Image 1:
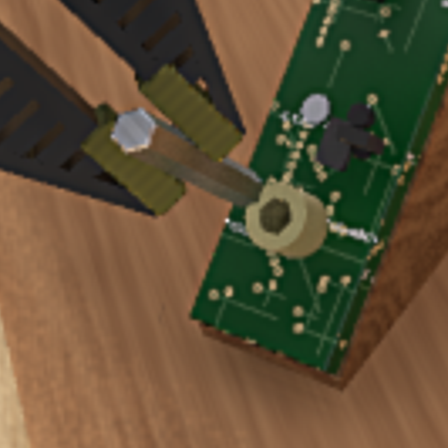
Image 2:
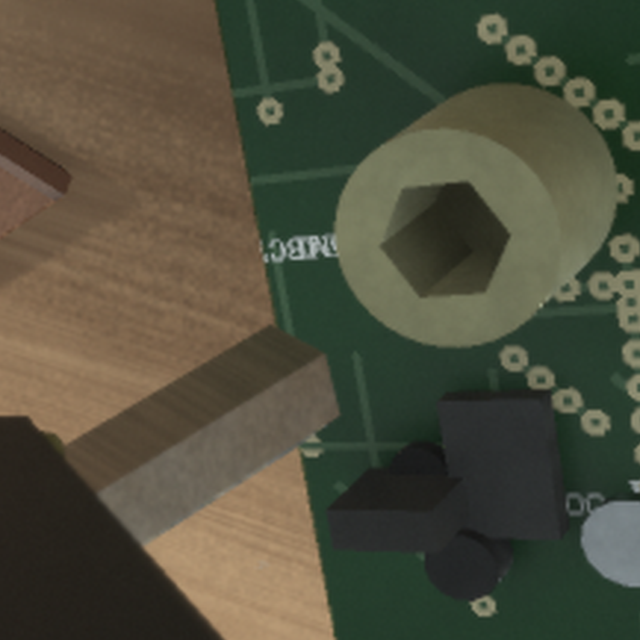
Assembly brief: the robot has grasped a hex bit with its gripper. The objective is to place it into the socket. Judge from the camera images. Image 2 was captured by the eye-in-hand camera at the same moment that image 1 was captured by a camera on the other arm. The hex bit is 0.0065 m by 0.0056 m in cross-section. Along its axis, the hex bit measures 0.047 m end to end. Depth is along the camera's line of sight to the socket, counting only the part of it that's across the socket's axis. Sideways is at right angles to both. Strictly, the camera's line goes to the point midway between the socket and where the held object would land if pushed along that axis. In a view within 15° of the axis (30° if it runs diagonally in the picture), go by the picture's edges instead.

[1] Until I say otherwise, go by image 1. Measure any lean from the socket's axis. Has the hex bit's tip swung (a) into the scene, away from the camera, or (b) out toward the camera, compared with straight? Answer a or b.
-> a

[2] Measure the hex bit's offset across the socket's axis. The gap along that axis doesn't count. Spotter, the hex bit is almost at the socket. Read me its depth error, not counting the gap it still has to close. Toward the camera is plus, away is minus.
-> +2.0 mm

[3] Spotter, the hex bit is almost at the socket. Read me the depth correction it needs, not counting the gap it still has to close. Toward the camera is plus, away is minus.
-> -2.0 mm

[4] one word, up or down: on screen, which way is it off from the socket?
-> up

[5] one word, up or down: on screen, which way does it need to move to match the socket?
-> down

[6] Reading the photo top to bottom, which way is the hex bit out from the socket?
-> Toward the top
